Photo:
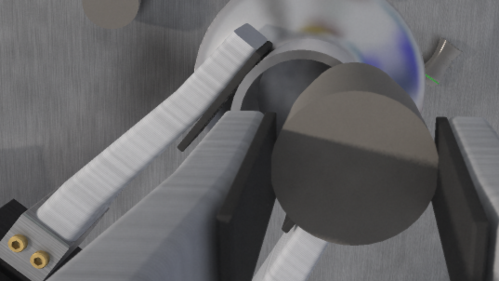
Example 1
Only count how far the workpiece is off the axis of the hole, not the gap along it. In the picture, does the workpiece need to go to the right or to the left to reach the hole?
It needs to go to the left.
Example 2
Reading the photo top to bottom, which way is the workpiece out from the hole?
Toward the top
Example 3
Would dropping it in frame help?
Yes
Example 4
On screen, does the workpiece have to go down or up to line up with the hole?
Down
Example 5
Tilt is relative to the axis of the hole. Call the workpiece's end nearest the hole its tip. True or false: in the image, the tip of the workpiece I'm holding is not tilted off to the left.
True
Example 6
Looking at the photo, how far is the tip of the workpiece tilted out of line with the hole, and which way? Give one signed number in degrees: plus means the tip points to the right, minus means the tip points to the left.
2°
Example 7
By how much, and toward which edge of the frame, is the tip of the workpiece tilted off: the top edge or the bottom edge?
9° toward the top edge
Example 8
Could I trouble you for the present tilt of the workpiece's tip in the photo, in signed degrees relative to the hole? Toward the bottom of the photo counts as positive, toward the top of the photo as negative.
-9°
